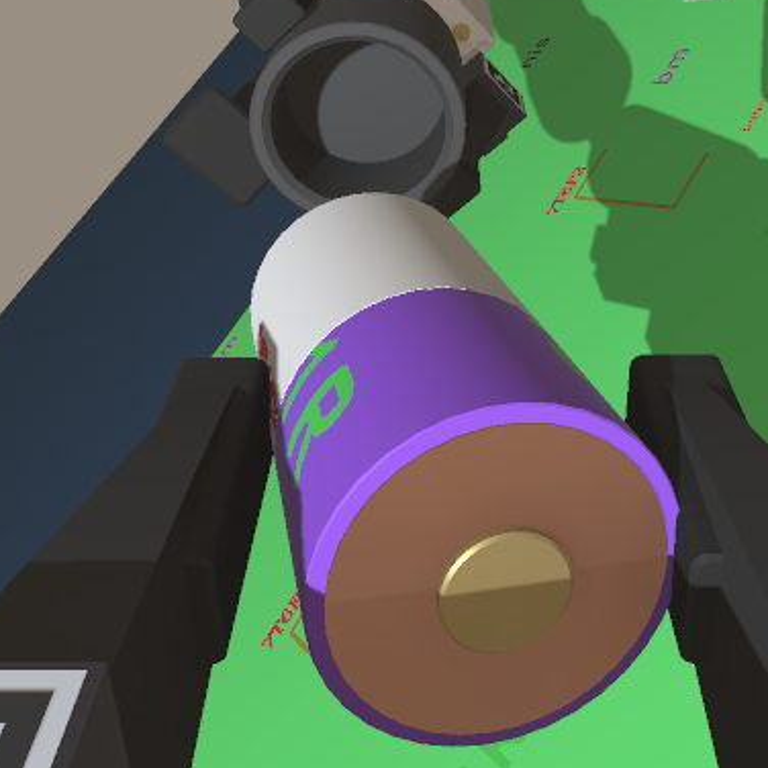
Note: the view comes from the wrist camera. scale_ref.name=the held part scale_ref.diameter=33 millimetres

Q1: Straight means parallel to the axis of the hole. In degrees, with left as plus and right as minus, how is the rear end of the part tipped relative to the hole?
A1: -13°

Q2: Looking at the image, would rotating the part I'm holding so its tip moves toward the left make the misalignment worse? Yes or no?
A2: Yes

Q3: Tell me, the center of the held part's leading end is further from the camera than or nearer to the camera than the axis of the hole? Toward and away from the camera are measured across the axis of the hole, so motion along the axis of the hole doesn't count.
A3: further

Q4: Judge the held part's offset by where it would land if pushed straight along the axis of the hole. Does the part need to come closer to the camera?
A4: Yes.

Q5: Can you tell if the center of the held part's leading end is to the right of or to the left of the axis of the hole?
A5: right

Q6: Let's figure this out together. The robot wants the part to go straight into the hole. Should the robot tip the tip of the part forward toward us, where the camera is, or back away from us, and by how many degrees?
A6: Forward toward us, 11 degrees.

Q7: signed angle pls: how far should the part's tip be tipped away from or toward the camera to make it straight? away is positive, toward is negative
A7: -11°
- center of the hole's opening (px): (357,128)
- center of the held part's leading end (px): (368,303)
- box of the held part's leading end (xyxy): [250, 192, 479, 409]
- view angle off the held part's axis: 25°
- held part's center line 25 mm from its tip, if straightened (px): (354,416)
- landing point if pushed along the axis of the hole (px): (388,147)
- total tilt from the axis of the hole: 17°
